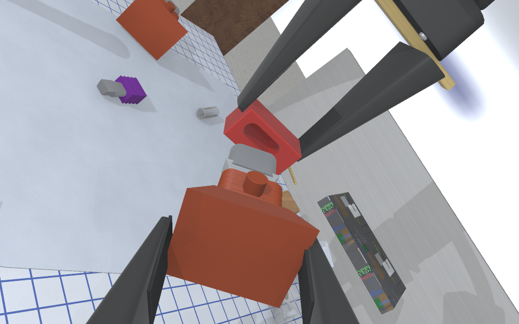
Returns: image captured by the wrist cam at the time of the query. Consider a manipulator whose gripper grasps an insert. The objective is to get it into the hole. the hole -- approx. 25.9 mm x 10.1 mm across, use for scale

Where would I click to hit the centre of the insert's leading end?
(253, 155)
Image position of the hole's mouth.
(261, 140)
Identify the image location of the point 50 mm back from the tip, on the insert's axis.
(244, 209)
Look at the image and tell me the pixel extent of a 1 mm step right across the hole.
1.7
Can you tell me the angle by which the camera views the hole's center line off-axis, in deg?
28°
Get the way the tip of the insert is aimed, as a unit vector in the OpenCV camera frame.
[0.07, -0.48, 0.87]
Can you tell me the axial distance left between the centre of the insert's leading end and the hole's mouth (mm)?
19.5 mm
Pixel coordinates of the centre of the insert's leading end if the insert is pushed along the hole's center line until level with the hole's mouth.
(254, 138)
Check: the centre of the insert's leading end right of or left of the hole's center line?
Left
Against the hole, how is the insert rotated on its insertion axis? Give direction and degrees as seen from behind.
Anticlockwise 28°
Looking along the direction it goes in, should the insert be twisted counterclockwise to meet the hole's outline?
No.
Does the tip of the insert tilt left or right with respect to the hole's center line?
Right
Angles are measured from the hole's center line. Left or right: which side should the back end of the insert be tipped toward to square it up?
Right
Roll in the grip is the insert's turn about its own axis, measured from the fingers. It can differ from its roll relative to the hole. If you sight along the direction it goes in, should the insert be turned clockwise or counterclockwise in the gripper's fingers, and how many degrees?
Counterclockwise, 14 degrees
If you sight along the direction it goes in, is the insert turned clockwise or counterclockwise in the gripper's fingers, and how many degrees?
Clockwise, 14 degrees
